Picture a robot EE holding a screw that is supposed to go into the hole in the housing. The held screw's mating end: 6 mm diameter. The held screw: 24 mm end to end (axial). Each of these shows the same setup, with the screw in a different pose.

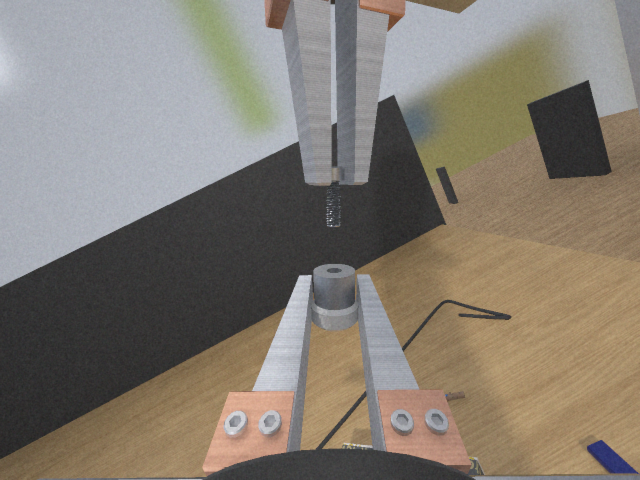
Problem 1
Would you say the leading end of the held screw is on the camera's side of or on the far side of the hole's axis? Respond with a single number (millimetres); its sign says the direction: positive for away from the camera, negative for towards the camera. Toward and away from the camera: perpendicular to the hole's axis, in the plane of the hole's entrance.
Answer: 0.0

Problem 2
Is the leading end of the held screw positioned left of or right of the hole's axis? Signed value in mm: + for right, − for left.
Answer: 0.0
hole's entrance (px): (334, 270)

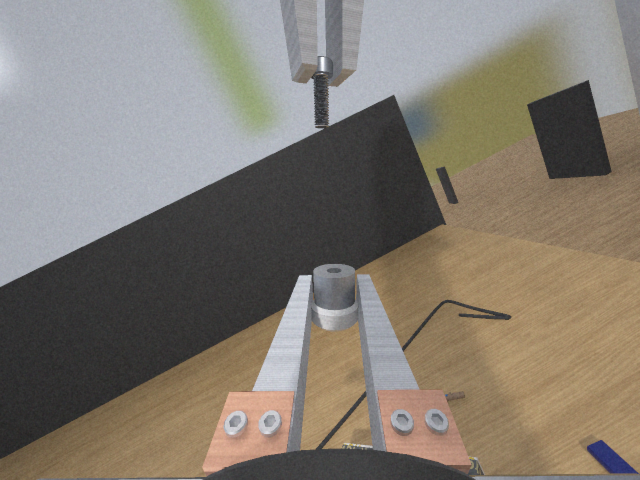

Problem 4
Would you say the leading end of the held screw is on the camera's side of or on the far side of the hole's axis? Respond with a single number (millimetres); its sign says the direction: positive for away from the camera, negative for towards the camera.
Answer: 3.6

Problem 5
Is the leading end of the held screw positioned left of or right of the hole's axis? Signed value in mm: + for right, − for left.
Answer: -4.1
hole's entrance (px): (334, 270)

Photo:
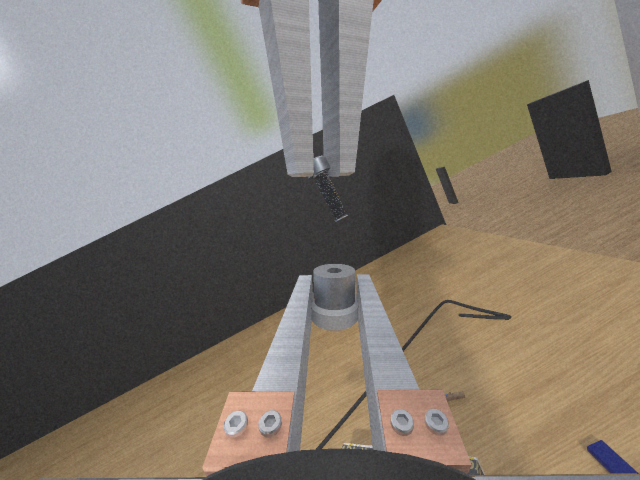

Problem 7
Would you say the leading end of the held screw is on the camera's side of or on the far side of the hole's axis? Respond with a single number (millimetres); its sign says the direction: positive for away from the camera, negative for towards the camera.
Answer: -10.1

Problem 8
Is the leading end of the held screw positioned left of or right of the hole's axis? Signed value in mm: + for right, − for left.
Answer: 3.2
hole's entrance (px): (334, 270)

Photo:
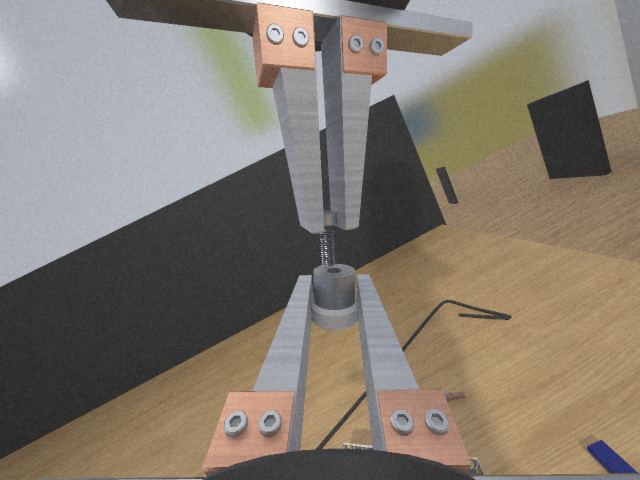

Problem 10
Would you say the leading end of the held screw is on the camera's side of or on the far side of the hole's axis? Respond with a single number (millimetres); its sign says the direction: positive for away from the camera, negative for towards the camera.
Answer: 3.0

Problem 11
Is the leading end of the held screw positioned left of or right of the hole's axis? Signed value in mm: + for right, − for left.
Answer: -2.4
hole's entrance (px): (334, 270)

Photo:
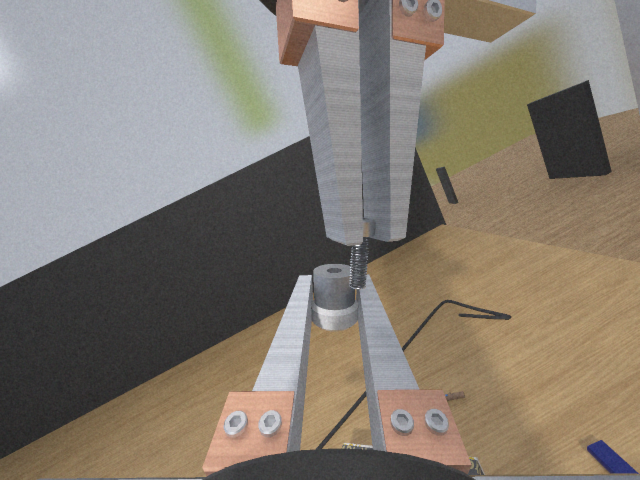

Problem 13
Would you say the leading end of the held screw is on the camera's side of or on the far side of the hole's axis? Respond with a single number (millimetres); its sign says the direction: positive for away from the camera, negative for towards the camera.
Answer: -22.5

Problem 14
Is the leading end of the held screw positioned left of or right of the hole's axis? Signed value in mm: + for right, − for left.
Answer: 8.9
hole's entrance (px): (334, 270)

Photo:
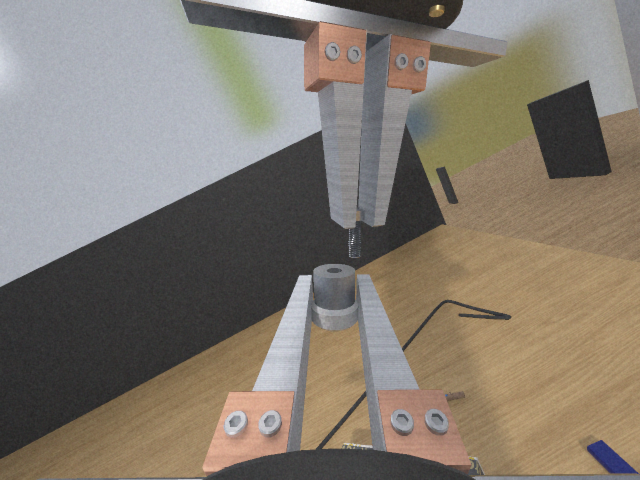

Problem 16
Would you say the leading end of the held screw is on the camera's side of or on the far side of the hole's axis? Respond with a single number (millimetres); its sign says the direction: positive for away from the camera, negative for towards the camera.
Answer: 17.3

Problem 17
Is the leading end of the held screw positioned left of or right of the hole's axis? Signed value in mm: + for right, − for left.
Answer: 9.5
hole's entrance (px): (334, 270)

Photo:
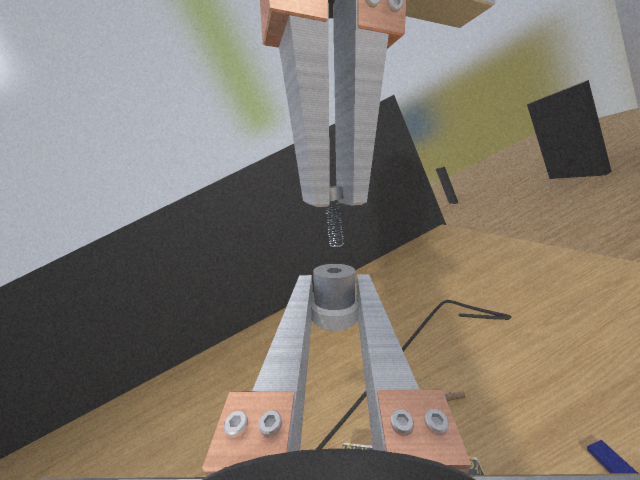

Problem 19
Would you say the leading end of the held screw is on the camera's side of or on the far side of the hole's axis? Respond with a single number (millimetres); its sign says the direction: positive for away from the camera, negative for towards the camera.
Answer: -4.2

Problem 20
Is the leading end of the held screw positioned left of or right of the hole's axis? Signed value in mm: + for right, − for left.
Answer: 1.3
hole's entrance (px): (334, 270)
